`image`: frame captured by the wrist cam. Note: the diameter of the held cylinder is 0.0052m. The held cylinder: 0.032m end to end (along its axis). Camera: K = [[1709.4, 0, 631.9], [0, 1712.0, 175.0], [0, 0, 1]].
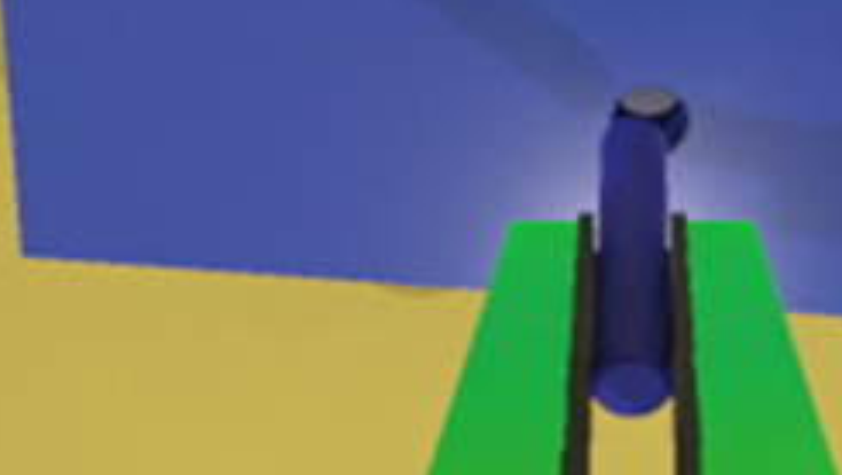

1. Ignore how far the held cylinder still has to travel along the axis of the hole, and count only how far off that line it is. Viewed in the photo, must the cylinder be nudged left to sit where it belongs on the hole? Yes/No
No
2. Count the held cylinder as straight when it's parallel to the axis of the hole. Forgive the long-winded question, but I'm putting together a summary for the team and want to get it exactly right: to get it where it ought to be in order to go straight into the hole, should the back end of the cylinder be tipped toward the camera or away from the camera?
Toward
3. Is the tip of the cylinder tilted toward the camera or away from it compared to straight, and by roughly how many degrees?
Toward the camera, 6°
